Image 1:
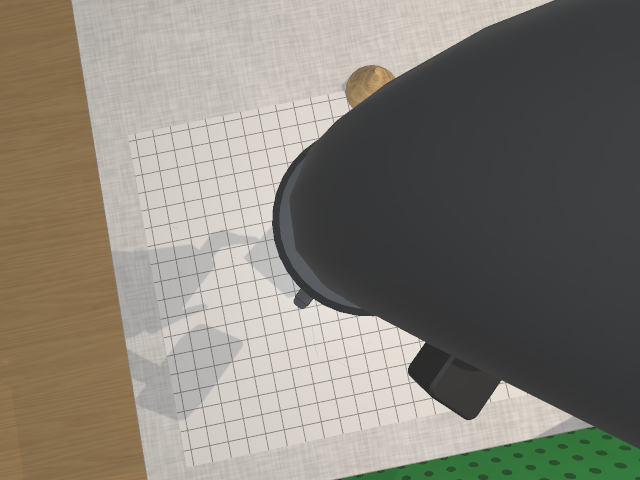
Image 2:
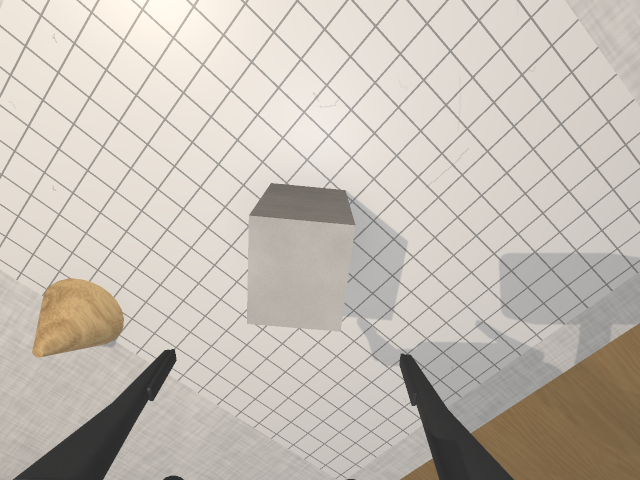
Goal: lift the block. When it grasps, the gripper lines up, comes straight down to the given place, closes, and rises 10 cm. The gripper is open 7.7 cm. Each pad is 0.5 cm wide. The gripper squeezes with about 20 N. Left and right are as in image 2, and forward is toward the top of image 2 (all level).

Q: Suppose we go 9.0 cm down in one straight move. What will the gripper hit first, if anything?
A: Nothing
